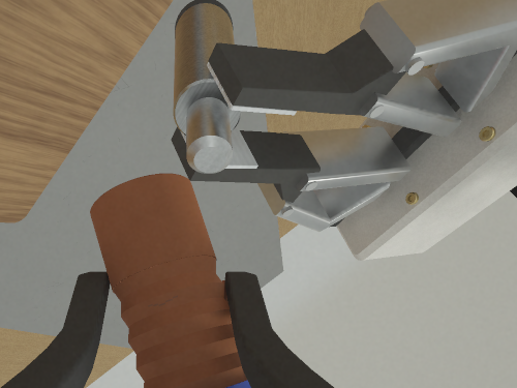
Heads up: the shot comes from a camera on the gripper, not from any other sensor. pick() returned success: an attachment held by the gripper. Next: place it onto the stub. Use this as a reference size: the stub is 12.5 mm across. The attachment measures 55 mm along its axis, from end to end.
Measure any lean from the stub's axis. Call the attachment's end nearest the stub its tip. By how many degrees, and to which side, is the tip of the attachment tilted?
18° to the left
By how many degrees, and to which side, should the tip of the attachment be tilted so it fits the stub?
18° to the right
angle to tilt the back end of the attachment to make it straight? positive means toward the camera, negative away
+26°
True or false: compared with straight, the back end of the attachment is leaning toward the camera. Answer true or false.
false
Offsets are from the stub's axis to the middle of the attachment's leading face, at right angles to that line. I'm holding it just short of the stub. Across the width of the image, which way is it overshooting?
To the left.
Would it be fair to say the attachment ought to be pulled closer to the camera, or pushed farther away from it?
pushed
